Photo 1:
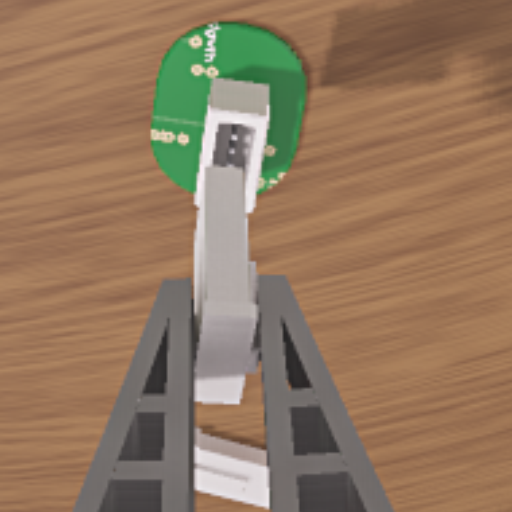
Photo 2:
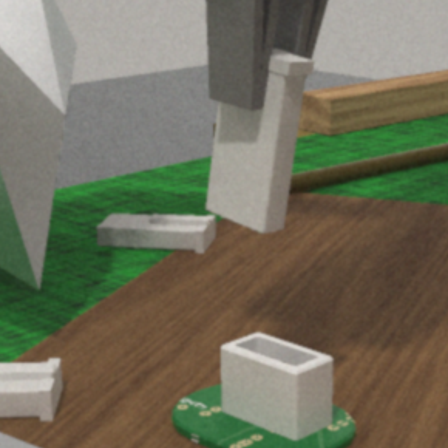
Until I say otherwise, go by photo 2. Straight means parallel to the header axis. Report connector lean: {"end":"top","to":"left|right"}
{"end":"top","to":"right"}
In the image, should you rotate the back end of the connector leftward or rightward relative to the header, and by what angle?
Leftward, 7.8°
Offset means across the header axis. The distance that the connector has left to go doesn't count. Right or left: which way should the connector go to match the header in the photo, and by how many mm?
Right, 5 mm
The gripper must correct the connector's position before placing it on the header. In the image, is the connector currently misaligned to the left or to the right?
To the left
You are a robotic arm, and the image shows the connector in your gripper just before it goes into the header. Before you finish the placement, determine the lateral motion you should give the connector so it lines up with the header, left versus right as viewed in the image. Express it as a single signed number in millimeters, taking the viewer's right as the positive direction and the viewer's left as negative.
+5 mm
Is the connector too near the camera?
No
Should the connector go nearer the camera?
Yes
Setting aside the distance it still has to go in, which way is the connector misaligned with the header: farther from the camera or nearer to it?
Farther
